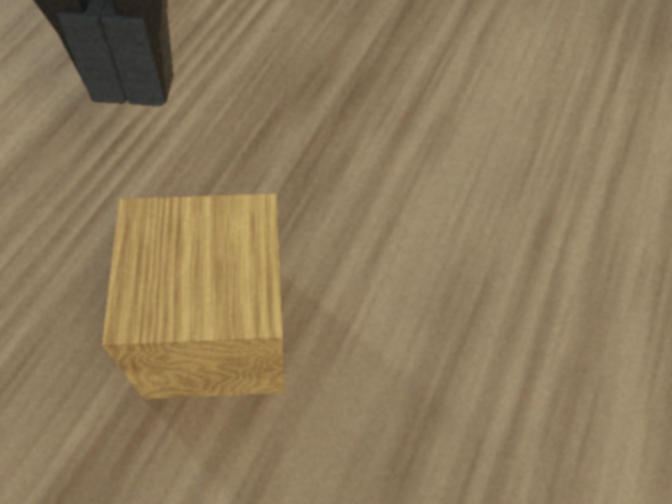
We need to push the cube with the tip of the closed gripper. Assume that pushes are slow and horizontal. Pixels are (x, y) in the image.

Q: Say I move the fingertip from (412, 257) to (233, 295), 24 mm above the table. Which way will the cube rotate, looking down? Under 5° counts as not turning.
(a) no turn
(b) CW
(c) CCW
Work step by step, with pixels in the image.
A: In the image, it goes mostly left.
The center of mass is at (206, 301).
The push's line passes through the center of mass.
Pushing left, through the center of mass, slides it with almost no turn.
Answer: a
